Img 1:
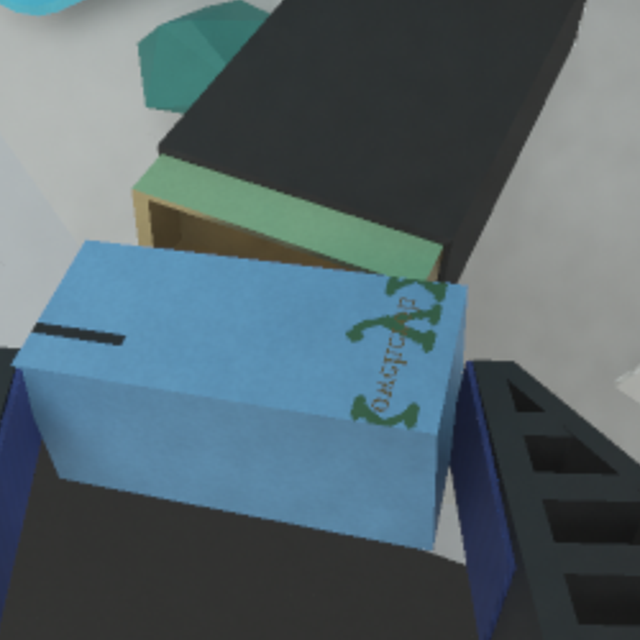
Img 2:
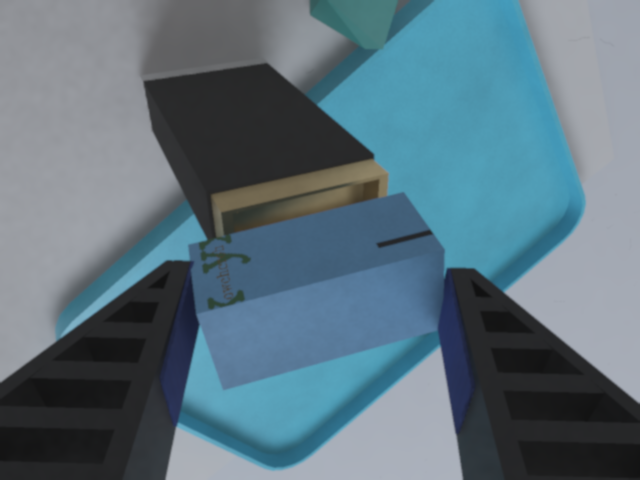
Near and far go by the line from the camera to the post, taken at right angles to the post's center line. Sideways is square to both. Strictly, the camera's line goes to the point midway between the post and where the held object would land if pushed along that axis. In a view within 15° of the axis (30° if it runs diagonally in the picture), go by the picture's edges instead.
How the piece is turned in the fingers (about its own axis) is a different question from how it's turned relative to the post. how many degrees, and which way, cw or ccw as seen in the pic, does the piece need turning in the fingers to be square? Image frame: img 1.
8° cw
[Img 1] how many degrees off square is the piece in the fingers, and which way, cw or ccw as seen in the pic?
8° ccw
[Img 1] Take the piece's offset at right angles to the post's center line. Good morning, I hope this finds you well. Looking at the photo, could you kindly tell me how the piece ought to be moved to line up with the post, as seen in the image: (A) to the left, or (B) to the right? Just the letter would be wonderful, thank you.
A
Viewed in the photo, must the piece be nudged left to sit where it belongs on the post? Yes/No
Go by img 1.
Yes
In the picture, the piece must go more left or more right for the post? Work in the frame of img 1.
More left
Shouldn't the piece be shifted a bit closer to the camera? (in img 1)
No
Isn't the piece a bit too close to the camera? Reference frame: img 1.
Yes
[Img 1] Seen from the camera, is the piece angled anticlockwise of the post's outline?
Yes
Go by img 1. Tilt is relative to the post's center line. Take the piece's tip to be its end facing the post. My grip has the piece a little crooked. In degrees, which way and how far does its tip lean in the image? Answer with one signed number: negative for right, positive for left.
9°
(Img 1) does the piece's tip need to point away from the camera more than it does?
no
